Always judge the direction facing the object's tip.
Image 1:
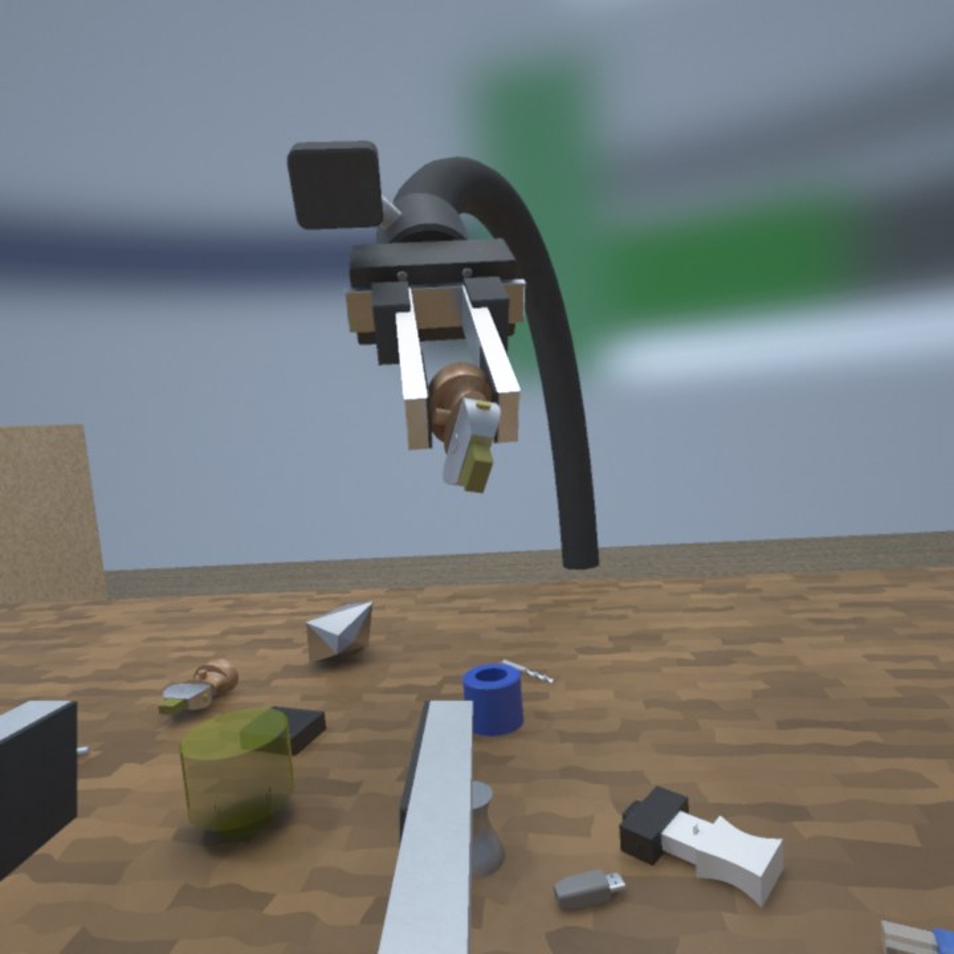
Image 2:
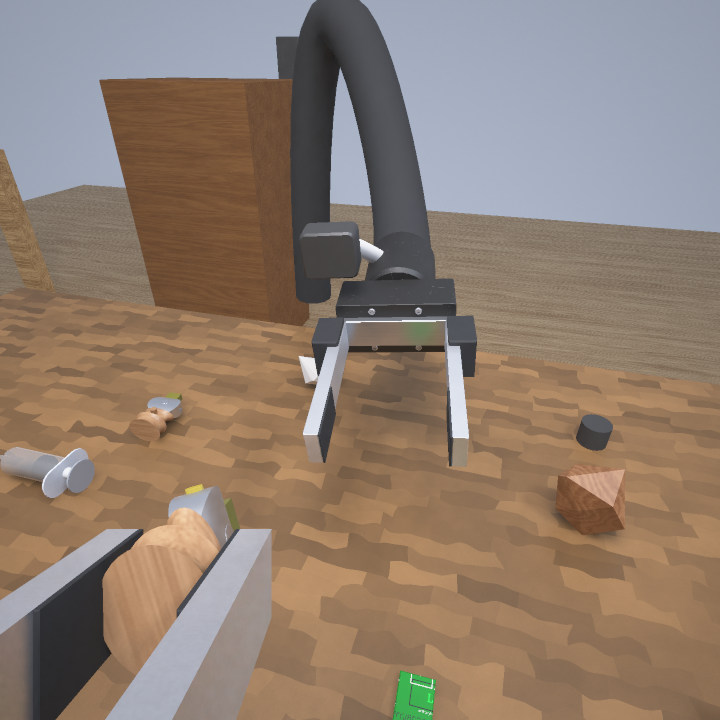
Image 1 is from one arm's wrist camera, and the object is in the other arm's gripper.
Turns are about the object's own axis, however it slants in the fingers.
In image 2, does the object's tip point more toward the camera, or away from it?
Away

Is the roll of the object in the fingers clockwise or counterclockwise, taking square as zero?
Clockwise

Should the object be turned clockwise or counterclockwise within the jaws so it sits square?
Counterclockwise
